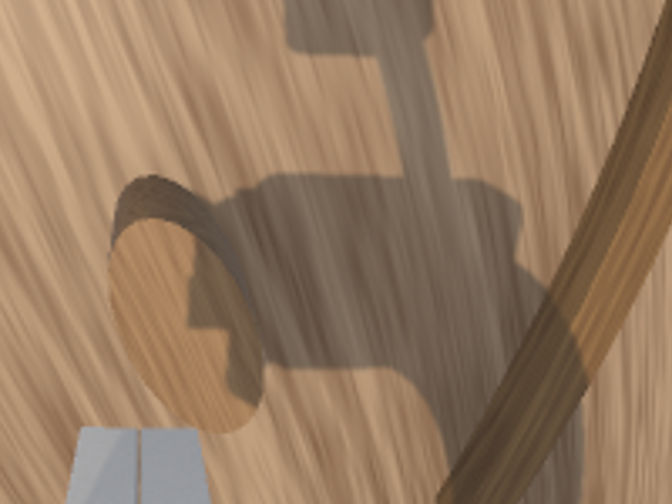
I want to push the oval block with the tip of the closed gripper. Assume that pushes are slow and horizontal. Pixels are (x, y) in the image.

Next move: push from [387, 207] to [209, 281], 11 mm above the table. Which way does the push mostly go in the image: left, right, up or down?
left

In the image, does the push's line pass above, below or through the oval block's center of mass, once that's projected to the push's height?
Through it

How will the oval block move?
It slides along with almost no turn.
